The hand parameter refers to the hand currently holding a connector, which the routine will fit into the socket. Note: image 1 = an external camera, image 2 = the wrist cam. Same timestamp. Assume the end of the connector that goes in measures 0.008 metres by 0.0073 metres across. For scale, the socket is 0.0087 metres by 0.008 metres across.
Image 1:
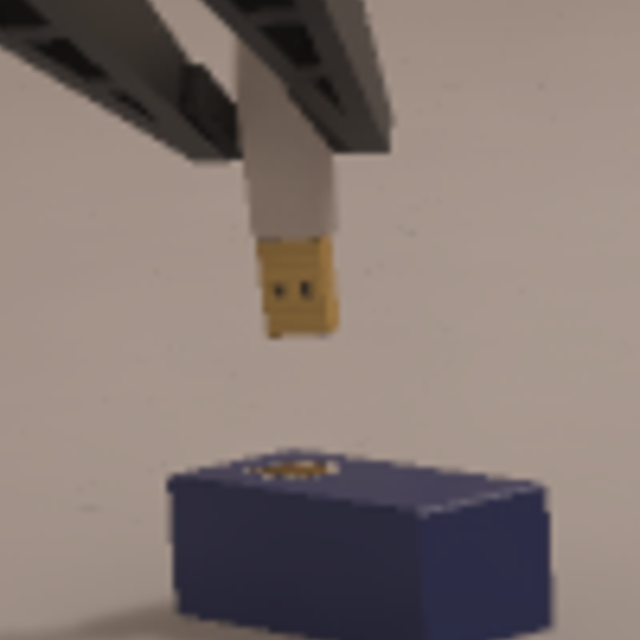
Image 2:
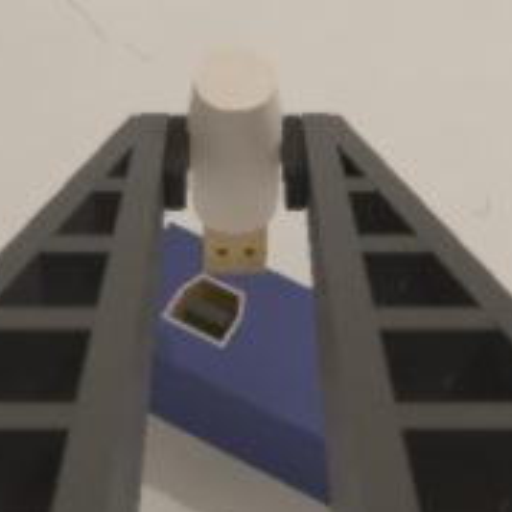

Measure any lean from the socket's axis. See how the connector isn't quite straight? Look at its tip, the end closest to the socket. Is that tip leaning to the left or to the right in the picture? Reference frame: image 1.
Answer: Right
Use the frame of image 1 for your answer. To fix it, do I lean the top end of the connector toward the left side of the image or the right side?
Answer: Right side
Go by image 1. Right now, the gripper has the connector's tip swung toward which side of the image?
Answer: Right
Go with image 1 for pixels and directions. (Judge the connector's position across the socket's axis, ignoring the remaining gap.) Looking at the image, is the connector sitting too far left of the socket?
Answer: No
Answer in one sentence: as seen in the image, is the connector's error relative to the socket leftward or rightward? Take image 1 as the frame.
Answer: Its error is rightward.
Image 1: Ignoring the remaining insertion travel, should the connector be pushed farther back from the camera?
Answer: Yes.
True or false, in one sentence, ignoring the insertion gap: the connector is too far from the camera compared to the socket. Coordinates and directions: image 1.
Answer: False, it is not too far from the camera.
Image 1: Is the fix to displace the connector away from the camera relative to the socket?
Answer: Yes
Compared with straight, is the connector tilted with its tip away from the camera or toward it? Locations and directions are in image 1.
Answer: It's tilted with its tip away from the camera.
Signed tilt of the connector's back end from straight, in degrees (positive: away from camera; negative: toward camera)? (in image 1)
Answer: -2°
